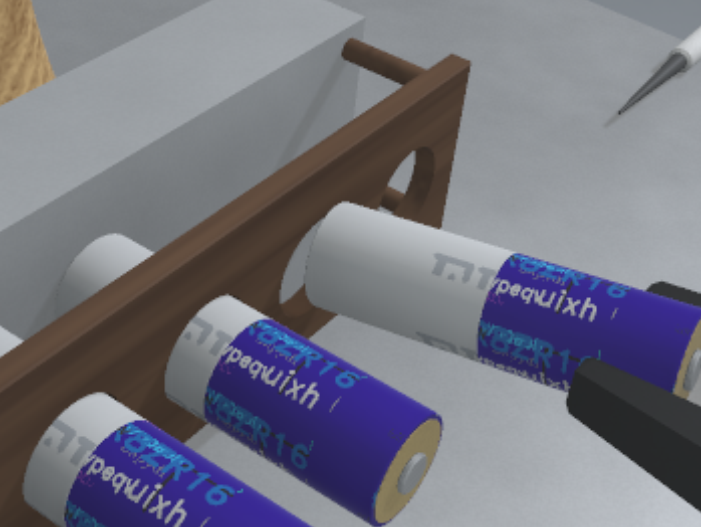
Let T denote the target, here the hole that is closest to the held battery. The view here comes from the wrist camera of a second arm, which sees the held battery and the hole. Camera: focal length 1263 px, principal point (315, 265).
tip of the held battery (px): (331, 254)
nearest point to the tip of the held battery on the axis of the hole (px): (321, 269)
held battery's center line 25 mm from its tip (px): (448, 291)
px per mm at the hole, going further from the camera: 2.2
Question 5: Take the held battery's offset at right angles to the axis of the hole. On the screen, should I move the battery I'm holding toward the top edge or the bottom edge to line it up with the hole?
bottom
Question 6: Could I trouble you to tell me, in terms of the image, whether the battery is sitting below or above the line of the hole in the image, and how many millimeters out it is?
Above, 3.5 mm
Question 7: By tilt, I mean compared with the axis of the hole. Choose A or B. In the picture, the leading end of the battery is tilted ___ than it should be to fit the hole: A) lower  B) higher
A
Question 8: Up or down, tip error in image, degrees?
Down 9°
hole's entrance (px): (314, 266)
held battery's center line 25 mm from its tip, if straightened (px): (440, 311)
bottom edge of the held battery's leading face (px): (312, 305)
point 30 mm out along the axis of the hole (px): (446, 336)
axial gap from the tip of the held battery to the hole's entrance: 0.16 cm
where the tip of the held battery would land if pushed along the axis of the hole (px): (324, 250)
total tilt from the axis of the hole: 9 degrees
